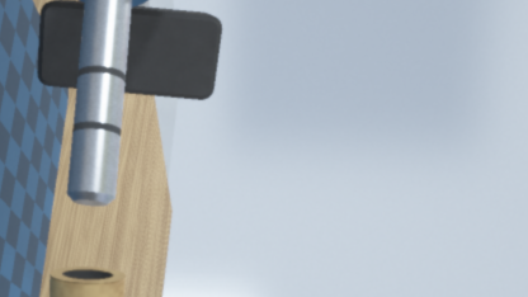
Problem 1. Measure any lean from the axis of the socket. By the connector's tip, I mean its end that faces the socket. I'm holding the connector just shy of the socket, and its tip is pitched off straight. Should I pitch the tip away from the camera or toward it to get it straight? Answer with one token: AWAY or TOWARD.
AWAY
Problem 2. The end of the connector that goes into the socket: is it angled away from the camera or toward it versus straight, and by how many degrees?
Toward the camera, 15°
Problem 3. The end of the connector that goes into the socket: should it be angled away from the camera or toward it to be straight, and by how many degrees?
Away from the camera, 15°
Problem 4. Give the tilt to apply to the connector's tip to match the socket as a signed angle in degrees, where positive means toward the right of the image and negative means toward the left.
+3°
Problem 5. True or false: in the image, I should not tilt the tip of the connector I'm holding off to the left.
True
